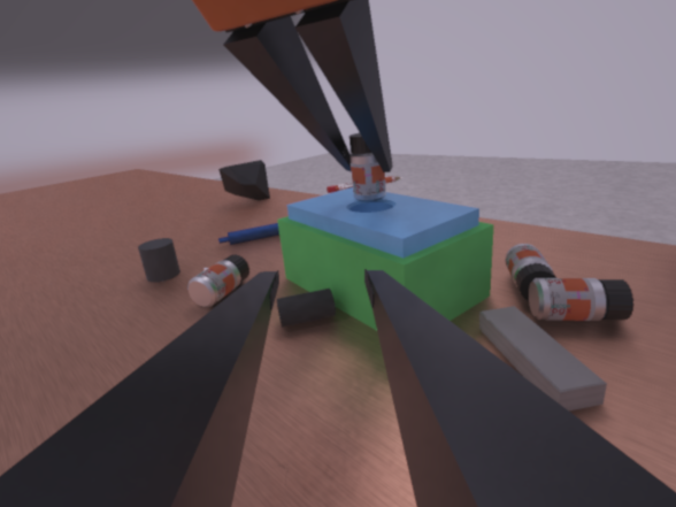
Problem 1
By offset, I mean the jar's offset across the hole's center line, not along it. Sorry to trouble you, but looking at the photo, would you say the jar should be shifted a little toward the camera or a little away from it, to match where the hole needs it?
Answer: toward

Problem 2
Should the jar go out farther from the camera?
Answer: No
